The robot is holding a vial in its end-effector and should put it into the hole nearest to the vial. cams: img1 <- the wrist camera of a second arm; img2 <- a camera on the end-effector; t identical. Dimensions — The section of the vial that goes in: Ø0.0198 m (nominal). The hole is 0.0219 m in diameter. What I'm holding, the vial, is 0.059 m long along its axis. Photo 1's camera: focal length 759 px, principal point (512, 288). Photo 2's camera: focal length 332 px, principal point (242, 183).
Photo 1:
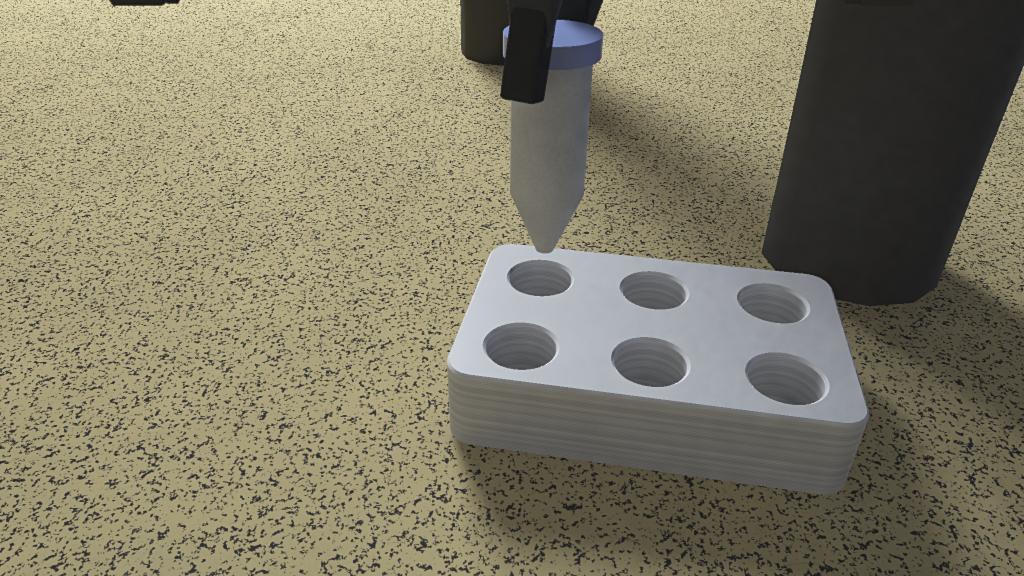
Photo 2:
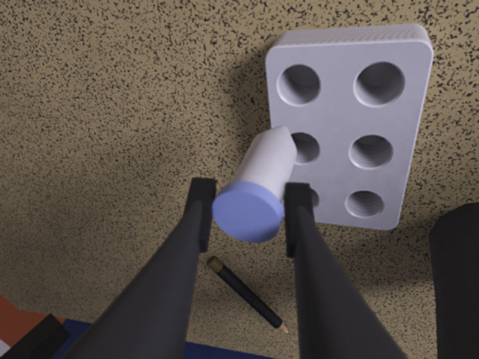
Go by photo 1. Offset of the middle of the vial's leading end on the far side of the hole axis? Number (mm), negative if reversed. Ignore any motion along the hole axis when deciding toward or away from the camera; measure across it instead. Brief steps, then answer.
Photo 1: tip at (544, 249), hole at (521, 345)
Photo 2: tip at (282, 130), hole at (298, 86)
Let g be the gap along the axis, d the offset away from photo 1's camera, and s the offset to the right in photo 1
s ≈ 6.0 mm
In photo 1 it looks 27.0 mm out along the axis: 0.79 g + 0.61 d - 0.01 s = 27.0
In photo 2 it looks 1.5 mm across the axis (right is positive): 0.84 d + 0.54 s = 1.5
Solving: g = 35.9 mm, d = -2.1 mm
Answer: -2.1
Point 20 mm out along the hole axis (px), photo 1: (522, 291)
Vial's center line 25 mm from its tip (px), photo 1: (547, 166)
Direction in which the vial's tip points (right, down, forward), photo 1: [-0.01, 0.83, 0.55]
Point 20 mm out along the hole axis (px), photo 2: (291, 102)
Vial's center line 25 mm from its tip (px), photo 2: (269, 160)
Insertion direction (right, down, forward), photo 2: [0.30, -0.61, 0.73]
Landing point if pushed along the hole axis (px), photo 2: (296, 97)
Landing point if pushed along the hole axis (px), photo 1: (540, 350)
